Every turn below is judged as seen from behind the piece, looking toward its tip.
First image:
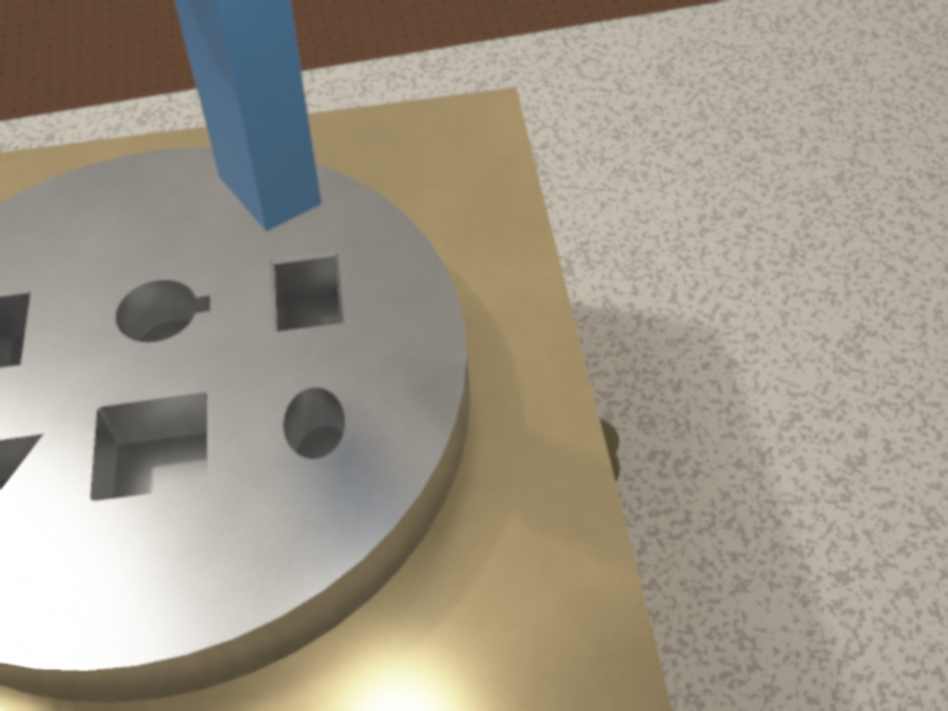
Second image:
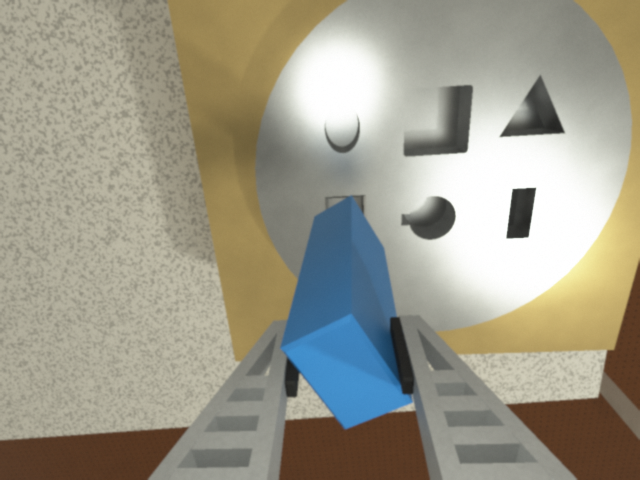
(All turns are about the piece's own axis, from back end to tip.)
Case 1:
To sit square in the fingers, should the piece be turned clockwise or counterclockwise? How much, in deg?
Clockwise, 29 degrees
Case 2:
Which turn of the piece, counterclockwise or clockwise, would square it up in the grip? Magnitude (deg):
Clockwise, 29 degrees
